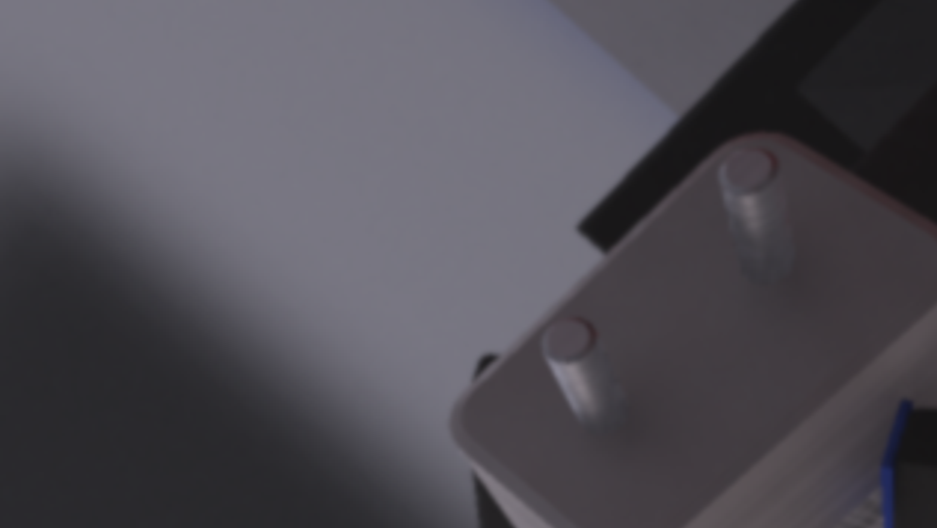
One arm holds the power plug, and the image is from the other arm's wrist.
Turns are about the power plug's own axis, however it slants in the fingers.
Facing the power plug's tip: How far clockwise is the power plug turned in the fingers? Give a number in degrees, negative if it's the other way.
30
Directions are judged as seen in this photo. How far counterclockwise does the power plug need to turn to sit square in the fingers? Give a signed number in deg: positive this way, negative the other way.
30
